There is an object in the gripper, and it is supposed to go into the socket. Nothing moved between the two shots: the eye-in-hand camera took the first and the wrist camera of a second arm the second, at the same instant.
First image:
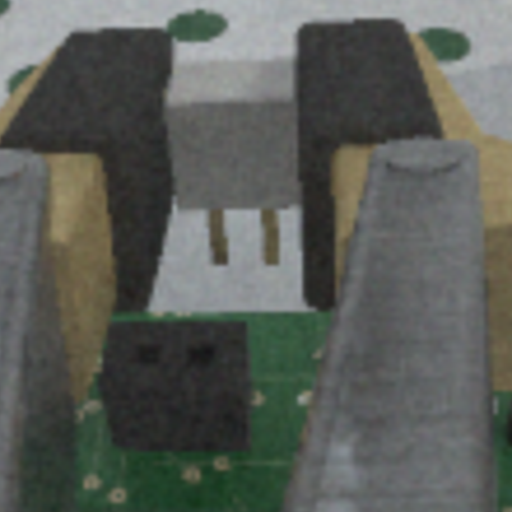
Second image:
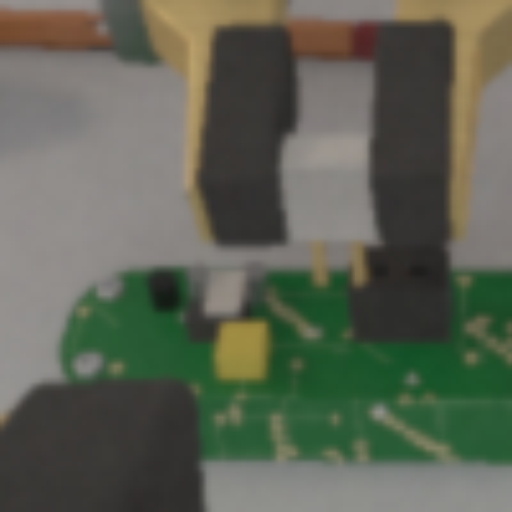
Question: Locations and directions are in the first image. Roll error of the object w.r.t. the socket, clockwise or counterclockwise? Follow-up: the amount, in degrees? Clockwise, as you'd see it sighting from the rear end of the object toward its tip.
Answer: Counterclockwise, 1°

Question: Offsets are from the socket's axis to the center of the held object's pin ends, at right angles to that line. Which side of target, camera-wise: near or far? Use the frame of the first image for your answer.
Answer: Far.

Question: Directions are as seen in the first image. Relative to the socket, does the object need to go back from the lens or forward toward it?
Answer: Forward toward the lens, 6.7 mm.
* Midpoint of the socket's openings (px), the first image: (173, 354)
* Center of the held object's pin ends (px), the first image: (246, 260)
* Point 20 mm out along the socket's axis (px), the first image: (148, 201)
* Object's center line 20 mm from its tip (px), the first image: (233, 96)
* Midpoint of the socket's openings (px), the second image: (398, 268)
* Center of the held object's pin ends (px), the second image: (340, 279)
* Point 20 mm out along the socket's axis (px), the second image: (390, 154)
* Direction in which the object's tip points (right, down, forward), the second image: [0.07, 0.75, 0.66]
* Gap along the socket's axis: 5.2 mm
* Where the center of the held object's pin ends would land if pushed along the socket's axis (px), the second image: (343, 307)
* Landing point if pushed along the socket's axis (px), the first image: (249, 296)

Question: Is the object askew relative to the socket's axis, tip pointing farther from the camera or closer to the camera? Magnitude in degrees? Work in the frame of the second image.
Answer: 0°

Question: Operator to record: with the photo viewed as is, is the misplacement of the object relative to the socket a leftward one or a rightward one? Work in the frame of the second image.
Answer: Leftward

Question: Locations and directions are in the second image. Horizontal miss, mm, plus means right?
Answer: -8.0 mm
